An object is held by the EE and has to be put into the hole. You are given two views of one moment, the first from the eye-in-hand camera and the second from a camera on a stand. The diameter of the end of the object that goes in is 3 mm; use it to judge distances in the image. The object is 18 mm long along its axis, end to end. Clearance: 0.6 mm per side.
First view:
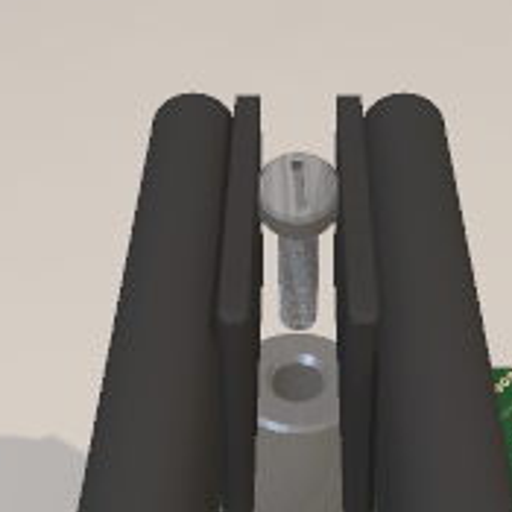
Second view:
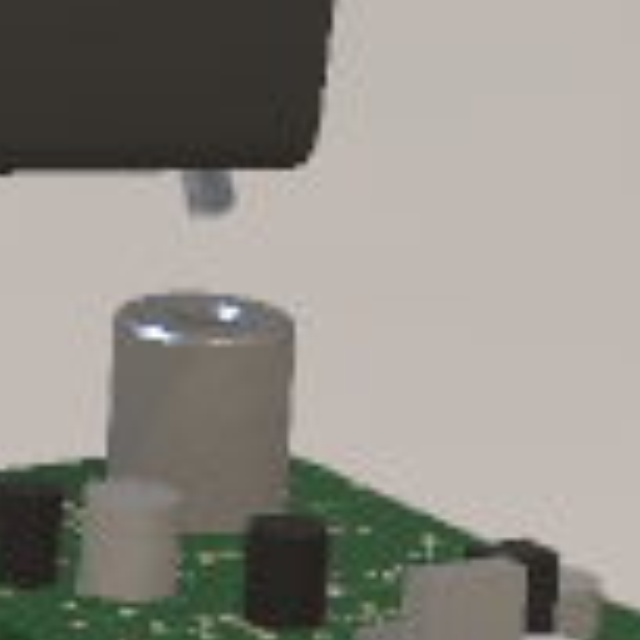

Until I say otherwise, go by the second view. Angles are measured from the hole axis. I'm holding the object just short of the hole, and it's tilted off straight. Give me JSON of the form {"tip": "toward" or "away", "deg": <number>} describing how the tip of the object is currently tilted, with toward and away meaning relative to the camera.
{"tip": "away", "deg": 10}

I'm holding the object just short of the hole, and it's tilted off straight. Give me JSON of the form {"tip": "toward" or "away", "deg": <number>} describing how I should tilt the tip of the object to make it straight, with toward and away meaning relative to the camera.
{"tip": "toward", "deg": 10}
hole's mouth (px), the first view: (297, 377)
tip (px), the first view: (298, 314)
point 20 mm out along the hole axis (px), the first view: (298, 174)
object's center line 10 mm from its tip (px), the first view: (298, 245)
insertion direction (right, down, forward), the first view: [0.00, 0.87, 0.49]
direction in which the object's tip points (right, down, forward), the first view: [0.00, 0.67, 0.74]
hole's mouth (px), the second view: (205, 314)
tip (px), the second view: (212, 207)
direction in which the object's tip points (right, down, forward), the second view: [0.26, 0.90, 0.34]
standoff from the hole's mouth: 6.6 mm
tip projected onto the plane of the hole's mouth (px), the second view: (206, 314)
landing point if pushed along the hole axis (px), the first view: (298, 377)
